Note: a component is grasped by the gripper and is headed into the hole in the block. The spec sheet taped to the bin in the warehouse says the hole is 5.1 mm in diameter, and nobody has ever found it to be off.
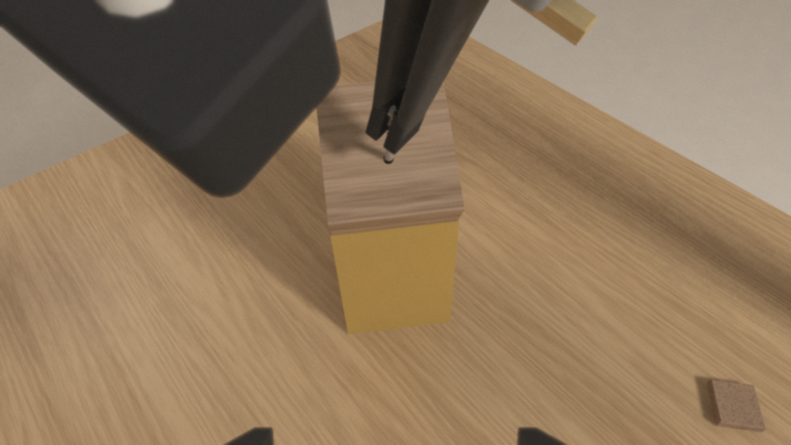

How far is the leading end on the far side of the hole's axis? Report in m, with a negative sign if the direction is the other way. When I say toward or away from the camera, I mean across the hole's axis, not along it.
0.0004
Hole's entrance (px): [388, 159]
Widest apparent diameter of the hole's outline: 11 px
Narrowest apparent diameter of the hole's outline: 10 px
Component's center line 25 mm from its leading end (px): [390, 136]
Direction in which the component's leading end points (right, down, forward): [-0.04, 0.25, 0.97]
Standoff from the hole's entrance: 0.0011 m
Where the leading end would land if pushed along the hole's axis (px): [388, 158]
